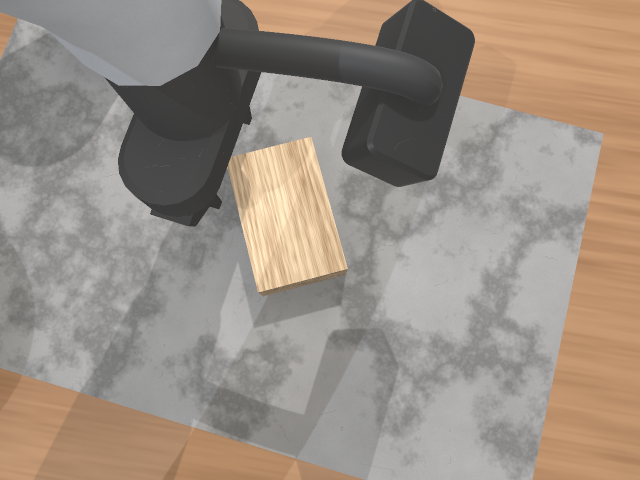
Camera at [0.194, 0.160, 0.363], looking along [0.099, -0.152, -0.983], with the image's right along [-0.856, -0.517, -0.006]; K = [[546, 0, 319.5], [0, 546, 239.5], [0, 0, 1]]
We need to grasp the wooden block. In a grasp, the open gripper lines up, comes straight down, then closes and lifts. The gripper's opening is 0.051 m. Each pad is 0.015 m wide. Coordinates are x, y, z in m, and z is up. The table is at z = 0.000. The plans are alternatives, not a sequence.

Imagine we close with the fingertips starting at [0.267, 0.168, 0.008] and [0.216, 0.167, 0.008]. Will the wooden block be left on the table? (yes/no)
yes

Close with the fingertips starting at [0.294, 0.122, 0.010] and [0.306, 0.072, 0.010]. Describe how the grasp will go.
It slips out as the fingers close.
